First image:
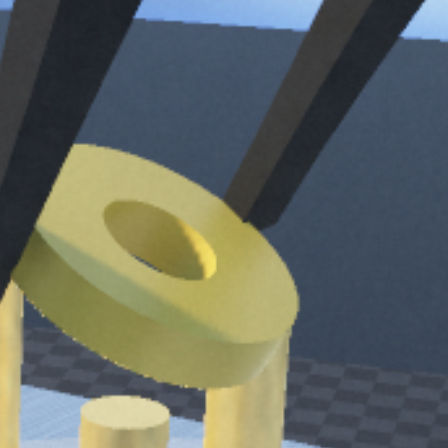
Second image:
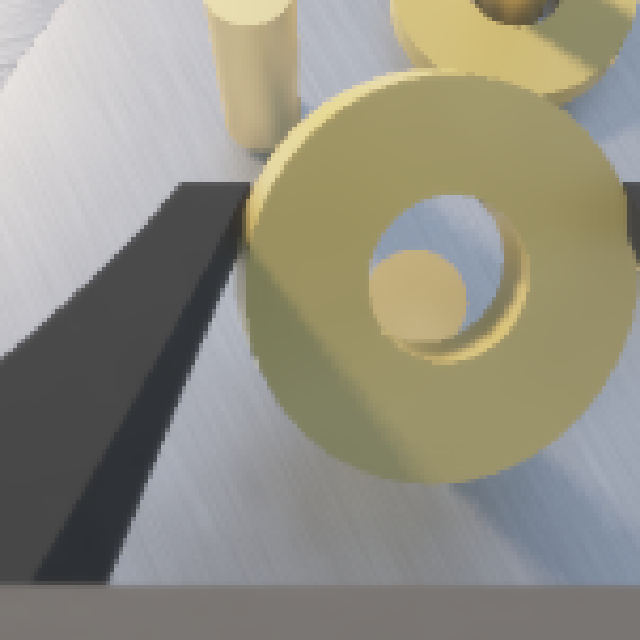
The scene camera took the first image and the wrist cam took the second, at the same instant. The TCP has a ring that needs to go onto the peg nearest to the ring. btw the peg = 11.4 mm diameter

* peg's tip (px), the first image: (125, 412)
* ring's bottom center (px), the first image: (132, 286)
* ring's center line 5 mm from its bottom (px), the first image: (150, 255)
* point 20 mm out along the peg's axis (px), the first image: (132, 261)
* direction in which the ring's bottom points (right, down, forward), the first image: [-0.39, 0.75, 0.54]
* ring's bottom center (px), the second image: (428, 263)
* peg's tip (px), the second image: (415, 300)
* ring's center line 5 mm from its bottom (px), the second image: (442, 273)
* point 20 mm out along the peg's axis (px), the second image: (429, 253)
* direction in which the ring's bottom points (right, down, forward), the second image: [-0.27, 0.00, 0.96]
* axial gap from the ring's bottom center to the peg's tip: 1.67 cm
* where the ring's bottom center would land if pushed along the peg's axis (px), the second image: (417, 301)
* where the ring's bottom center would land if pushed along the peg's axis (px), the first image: (126, 412)
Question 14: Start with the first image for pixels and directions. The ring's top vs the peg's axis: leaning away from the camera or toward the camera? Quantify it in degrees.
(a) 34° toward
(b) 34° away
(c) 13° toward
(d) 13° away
c
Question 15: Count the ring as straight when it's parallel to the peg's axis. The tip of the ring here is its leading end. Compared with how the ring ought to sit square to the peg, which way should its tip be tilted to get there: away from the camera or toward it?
Toward it
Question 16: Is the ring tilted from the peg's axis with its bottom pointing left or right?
left
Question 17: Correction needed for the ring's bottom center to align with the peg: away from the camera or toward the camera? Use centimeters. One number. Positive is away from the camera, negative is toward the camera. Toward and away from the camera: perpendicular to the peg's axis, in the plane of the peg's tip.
-0.01
